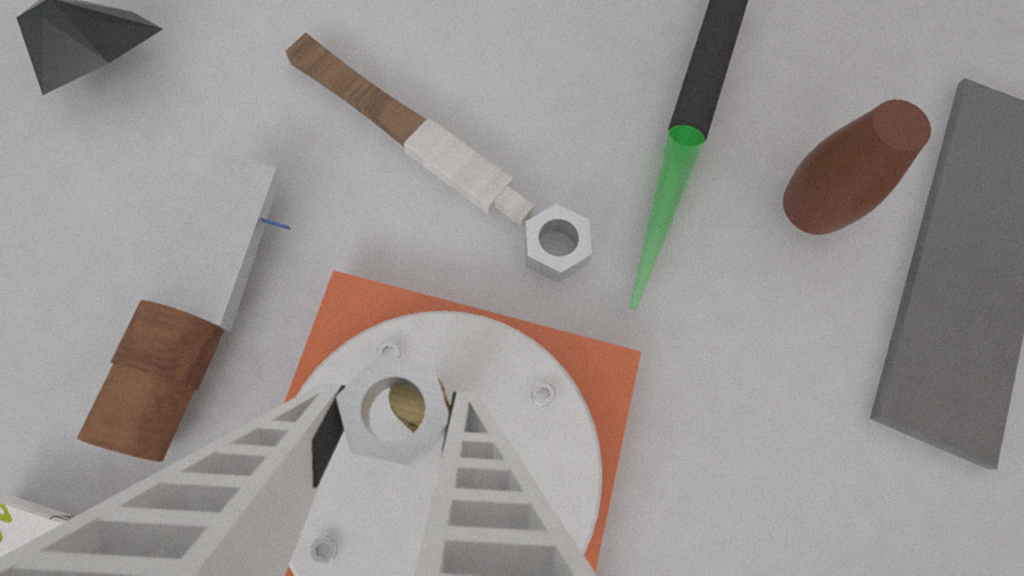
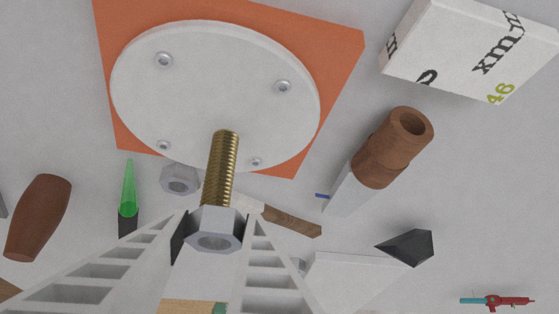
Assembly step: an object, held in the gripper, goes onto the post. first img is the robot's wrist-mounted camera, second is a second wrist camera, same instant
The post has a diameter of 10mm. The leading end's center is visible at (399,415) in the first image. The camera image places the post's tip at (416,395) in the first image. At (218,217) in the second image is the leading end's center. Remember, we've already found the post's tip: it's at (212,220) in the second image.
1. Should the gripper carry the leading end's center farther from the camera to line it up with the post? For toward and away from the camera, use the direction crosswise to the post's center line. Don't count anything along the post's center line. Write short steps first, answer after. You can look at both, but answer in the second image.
Leading end at (218,217), post at (212,220)
Gap along the axis ≈ 0.8 mm
Pushed straight on, it lands at (218,215)
Its miss has a component of 5.7 px closer to the camera
Scale that way ≈ 1.39 px/mm
Offset = 5.7 / 1.39 = 4.1 mm
Answer: Yes

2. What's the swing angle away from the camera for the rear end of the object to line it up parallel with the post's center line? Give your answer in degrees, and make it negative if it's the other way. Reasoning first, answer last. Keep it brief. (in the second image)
If it were straight, the object would be seen about 64° from end-on
It's seen about 64° from end-on
Its rear end leans 64 - 64 = 0°
Answer: 0

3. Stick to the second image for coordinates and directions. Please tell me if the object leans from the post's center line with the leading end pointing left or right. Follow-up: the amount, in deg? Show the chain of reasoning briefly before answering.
Leading end at (218,217)
10 mm back along its center line: (213,248)
If it were straight, that would be at (213,248)
The difference has a component of 0.0 px right
At about 3.45 px/mm, that's 0.0 / 3.45 = 0.0 mm
Its rear end leans asin(0.0 / 10) = 0° that way
Answer: 0 degrees

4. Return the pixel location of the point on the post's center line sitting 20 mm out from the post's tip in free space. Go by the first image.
(402,373)

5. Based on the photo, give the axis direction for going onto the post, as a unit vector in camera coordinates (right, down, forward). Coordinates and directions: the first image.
[-0.04, 0.31, 0.95]

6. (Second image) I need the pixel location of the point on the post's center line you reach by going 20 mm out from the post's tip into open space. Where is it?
(201,283)

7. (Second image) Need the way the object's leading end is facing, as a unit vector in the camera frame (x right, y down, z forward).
[0.04, -0.81, 0.59]

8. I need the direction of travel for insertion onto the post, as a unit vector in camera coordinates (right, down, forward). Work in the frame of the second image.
[0.04, -0.81, 0.59]

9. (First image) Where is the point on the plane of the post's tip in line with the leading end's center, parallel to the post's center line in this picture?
(400,415)
